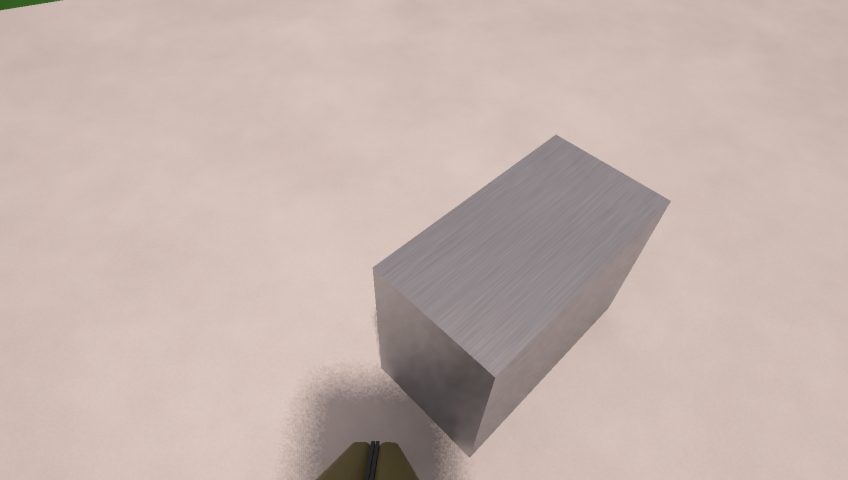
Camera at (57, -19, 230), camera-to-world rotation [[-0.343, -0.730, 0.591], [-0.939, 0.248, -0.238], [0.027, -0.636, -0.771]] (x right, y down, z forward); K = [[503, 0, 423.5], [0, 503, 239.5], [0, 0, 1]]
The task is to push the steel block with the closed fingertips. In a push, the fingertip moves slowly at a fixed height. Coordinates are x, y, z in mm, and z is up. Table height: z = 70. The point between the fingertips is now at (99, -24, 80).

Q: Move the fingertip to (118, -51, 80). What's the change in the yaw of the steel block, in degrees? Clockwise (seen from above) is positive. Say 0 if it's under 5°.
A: 0
